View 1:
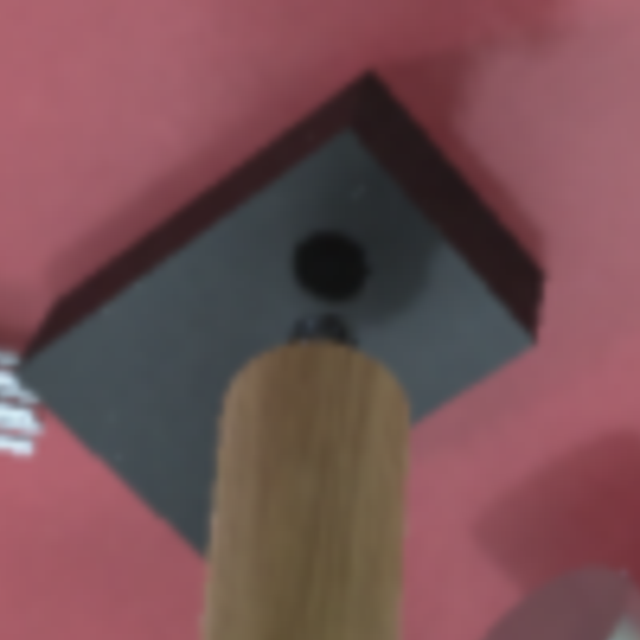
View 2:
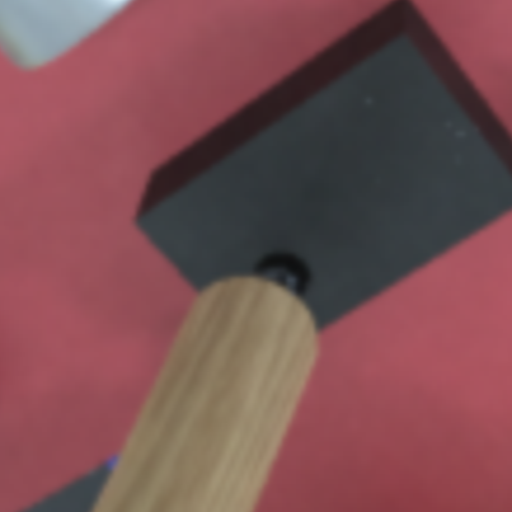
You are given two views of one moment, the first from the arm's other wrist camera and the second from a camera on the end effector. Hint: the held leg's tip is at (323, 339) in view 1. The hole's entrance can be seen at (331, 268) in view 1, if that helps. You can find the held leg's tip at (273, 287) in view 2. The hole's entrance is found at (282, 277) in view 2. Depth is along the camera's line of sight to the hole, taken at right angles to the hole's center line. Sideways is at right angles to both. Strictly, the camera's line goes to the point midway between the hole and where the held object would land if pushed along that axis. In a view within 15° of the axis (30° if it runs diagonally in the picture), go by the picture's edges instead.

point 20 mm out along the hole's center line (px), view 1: (303, 347)
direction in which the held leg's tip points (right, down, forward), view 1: [-0.12, -0.60, 0.79]
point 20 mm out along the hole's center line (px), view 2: (272, 339)
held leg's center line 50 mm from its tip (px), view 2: (200, 453)
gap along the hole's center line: 10.6 mm
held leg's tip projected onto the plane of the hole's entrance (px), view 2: (278, 256)
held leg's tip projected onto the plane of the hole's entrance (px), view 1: (337, 298)
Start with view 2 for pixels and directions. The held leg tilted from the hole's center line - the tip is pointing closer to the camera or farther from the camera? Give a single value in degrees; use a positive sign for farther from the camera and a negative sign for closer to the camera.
2
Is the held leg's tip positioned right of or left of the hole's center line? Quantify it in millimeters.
left, 1.1 mm
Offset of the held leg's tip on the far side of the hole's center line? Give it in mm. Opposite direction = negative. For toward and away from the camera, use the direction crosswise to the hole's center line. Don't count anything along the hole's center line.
-4.0
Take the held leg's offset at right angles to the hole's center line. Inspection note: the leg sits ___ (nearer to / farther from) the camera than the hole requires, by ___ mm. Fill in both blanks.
Nearer to, 4.0 mm
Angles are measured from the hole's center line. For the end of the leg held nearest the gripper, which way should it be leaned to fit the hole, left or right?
right
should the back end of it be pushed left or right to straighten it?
right
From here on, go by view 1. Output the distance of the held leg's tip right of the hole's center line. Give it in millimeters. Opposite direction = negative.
1.8
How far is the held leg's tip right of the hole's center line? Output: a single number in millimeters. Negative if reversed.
1.8
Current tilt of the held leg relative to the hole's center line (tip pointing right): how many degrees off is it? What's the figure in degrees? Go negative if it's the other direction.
-7
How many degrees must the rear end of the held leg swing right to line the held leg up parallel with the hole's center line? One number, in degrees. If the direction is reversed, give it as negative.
-7
